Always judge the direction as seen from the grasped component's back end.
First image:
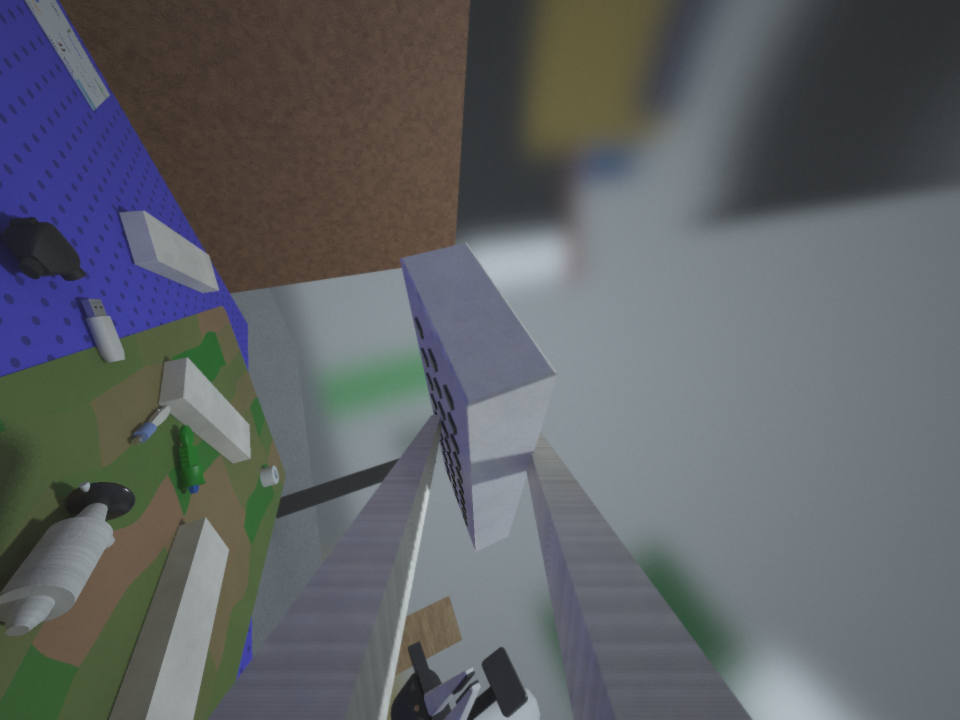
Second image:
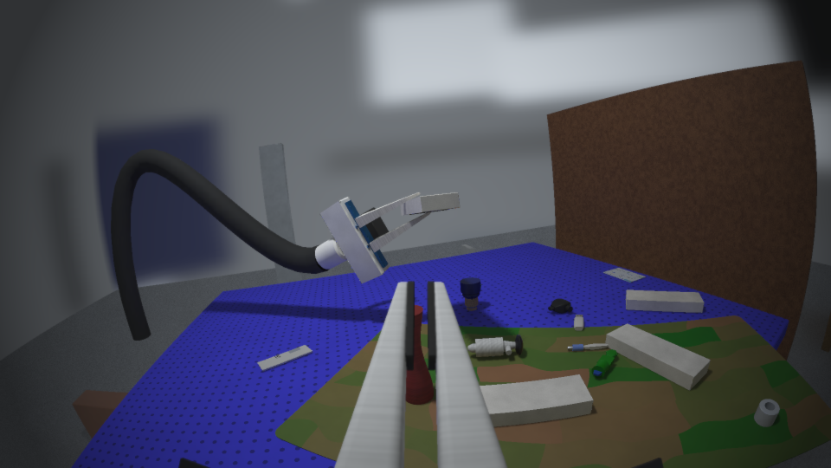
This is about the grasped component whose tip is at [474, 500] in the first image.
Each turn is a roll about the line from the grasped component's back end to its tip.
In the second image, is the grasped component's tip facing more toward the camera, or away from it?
toward

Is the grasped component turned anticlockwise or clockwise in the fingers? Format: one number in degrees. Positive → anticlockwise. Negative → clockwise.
23
